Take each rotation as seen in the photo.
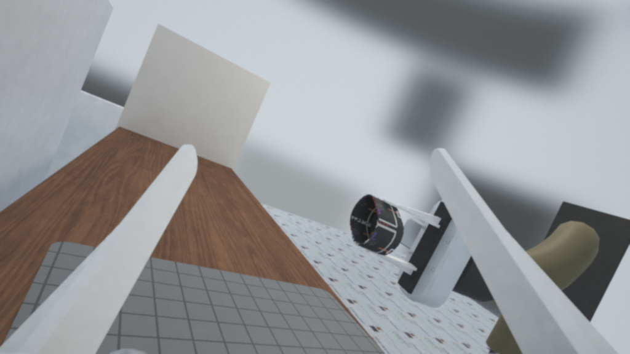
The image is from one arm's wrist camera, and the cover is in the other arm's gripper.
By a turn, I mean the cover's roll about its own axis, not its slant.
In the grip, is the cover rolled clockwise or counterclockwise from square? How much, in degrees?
28.6 degrees clockwise

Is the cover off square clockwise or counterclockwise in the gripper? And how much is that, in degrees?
28.6 degrees clockwise
